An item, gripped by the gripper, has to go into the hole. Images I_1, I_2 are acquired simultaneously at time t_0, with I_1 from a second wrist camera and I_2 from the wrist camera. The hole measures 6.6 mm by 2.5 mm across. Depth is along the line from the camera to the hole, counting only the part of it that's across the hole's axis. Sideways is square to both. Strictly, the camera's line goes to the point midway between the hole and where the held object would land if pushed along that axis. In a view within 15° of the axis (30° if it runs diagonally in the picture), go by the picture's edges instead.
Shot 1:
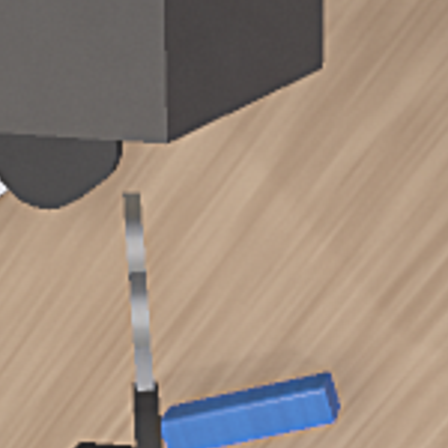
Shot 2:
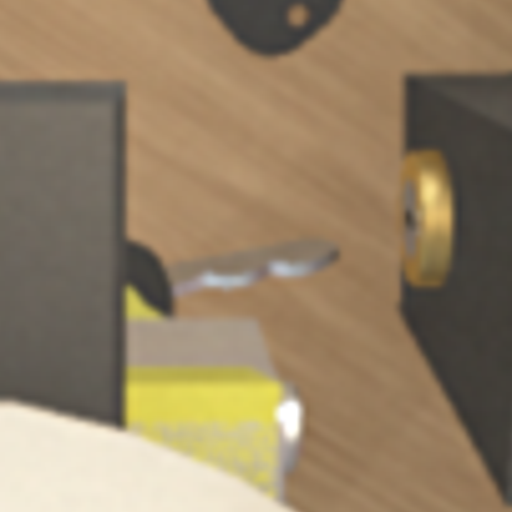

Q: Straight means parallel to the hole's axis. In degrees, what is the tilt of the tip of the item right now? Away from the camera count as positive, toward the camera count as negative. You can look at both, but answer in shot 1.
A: +14.1°
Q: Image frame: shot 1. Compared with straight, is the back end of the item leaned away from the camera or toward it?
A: Toward the camera
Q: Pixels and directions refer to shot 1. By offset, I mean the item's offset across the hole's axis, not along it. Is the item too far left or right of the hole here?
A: right
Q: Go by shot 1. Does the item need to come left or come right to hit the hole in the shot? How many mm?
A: Left, 4 mm
